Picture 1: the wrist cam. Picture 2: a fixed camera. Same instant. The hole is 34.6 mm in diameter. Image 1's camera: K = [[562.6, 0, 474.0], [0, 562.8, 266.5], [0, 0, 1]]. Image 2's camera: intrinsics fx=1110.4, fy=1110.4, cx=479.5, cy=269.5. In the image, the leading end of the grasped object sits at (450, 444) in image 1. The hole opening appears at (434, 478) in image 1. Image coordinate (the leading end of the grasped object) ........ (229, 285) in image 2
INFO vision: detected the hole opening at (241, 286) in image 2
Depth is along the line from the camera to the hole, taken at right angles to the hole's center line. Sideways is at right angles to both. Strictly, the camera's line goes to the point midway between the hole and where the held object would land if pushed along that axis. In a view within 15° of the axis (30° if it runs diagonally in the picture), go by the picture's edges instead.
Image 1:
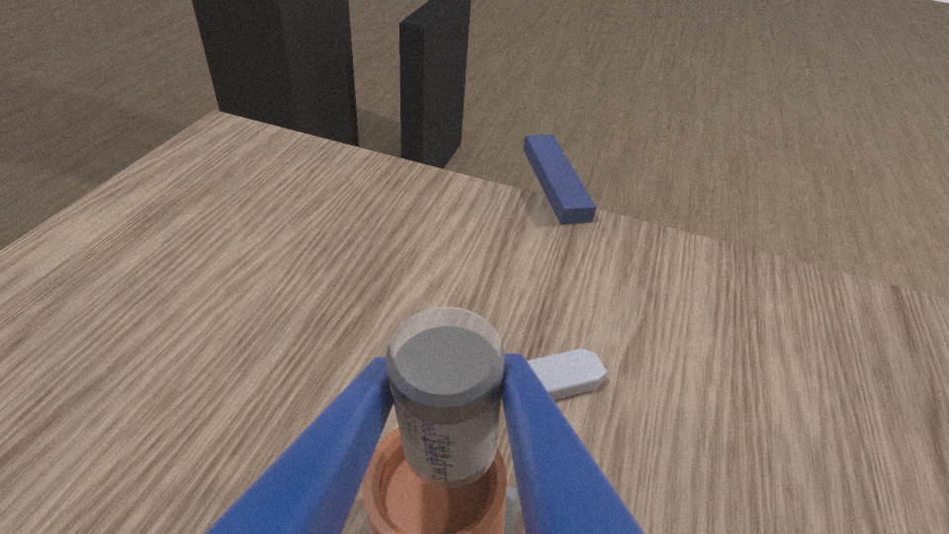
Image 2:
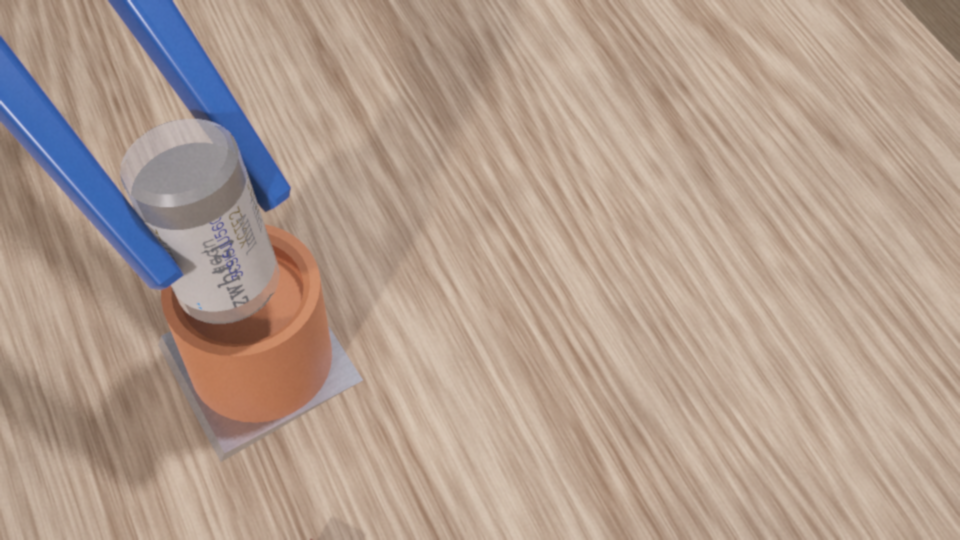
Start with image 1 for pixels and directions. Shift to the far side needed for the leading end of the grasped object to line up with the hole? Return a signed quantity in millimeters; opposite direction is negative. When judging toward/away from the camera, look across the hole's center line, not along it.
-3.8
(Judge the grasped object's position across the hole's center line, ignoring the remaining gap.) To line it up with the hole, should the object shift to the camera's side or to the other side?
the camera's side
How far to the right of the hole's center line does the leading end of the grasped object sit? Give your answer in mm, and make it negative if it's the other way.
5.6
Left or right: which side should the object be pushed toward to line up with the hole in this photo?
left
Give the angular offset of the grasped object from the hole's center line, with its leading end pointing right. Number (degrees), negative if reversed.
0
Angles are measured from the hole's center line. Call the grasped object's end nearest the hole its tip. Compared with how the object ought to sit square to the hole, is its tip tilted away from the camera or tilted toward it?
Away from the camera
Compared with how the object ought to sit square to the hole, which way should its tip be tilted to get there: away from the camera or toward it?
Toward it
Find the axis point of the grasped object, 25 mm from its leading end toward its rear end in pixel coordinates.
(448, 403)
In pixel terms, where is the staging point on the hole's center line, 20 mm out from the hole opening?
(430, 443)
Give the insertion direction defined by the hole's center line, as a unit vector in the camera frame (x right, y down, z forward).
[0.01, 0.75, 0.67]
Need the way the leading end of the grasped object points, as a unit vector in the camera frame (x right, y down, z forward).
[-0.01, 0.67, 0.74]
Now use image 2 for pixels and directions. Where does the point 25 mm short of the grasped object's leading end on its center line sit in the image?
(206, 226)
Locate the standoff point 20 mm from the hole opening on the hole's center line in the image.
(229, 247)
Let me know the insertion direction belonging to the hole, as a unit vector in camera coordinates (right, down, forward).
[-0.03, 0.54, 0.84]
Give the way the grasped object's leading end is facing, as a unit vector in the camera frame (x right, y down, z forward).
[0.06, 0.60, 0.80]
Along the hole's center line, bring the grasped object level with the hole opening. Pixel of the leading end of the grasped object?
(236, 307)
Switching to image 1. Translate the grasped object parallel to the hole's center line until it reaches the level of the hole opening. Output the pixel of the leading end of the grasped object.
(451, 464)
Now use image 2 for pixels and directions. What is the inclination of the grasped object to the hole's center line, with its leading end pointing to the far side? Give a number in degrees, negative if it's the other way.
-5
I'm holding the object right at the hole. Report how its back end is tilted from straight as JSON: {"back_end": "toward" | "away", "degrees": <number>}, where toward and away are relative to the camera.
{"back_end": "away", "degrees": 5}
